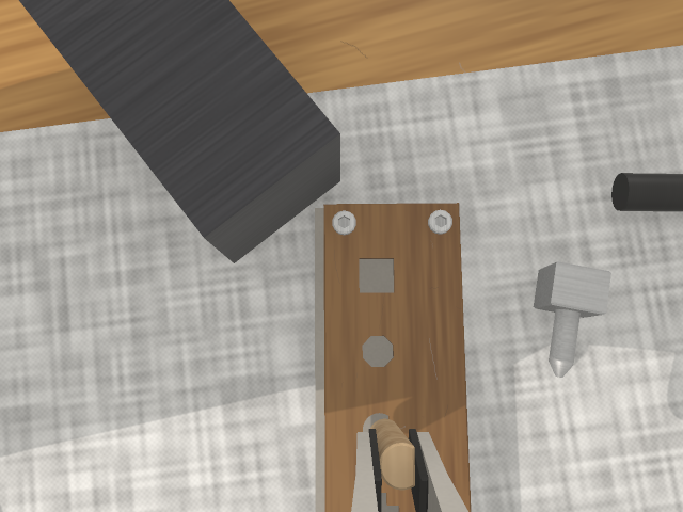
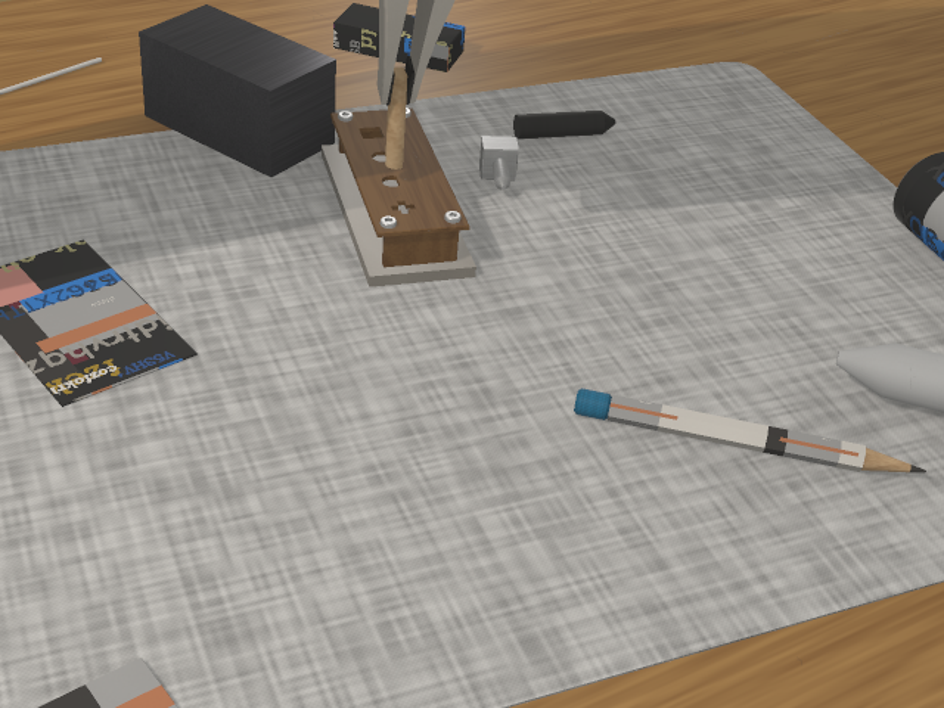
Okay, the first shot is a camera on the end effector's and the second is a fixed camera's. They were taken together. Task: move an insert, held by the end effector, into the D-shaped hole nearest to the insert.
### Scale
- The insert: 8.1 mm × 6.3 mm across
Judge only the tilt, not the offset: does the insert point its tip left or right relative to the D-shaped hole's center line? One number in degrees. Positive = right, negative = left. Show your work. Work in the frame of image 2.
Tip at [395, 165]
30 mm back along its center line: [398, 97]
If it were straight, that would be at [398, 97]
The difference has a component of 0.0 px left
At about 2.59 px/mm, that's 0.0 / 2.59 = 0.0 mm
Its back end leans asin(0.0 / 30) = 0° that way
Final answer: 0
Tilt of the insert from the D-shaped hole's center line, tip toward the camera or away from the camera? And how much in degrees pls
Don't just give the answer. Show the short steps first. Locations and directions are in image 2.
Tip at [395, 165]
30 mm back along its center line: [398, 97]
If it were straight, that would be at [398, 97]
The difference has a component of 0.0 px away from the camera
At about 1.22 px/mm, that's 0.0 / 1.22 = 0.0 mm
Its back end leans asin(0.0 / 30) = 0° that way
Final answer: 0°
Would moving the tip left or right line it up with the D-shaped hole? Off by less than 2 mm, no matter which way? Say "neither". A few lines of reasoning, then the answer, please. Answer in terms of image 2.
Tip at [395, 165], D-shaped hole at [392, 181]
Gap along the axis ≈ 7.6 mm
Pushed straight in, it lands at [394, 181]
Its miss has a component of 2.3 px right
Scale that way ≈ 2.48 px/mm
Offset = 2.3 / 2.48 = 0.9 mm
Final answer: neither
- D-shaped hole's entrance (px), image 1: [379, 430]
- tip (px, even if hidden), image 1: [385, 435]
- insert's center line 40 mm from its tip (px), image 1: [401, 465]
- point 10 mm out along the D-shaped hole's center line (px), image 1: [382, 435]
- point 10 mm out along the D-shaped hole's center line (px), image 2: [393, 159]
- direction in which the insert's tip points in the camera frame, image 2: [-0.08, 0.78, 0.62]
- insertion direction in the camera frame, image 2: [-0.08, 0.78, 0.62]
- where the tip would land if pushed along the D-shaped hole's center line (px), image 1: [382, 431]
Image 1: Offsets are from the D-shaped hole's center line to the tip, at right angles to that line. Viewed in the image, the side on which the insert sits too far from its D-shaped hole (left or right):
Right
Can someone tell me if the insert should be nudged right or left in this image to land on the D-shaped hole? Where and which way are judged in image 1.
It should be nudged left.
